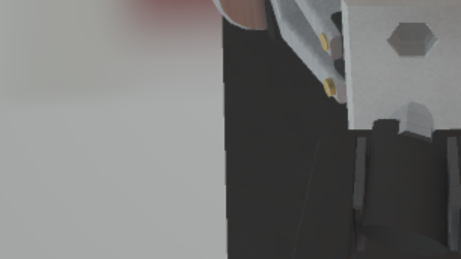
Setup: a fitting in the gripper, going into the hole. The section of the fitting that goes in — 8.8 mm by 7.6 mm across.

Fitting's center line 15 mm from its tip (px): (407, 182)
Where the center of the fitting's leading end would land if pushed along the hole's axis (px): (412, 74)
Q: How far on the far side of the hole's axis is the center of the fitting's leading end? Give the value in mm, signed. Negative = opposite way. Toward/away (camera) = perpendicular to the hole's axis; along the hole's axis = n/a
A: 8.1
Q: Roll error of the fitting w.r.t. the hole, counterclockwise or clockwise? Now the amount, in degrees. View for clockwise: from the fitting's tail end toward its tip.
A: 20° clockwise
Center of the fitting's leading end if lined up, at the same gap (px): (413, 76)
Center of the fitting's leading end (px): (413, 111)
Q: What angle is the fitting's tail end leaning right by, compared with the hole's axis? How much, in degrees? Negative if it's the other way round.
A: -4
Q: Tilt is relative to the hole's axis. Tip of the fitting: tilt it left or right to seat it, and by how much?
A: Left by 4°
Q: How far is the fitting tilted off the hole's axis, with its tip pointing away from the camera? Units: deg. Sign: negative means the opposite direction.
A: -2
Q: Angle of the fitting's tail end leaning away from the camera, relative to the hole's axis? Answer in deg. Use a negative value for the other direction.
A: 2
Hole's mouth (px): (412, 40)
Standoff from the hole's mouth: 9.4 mm
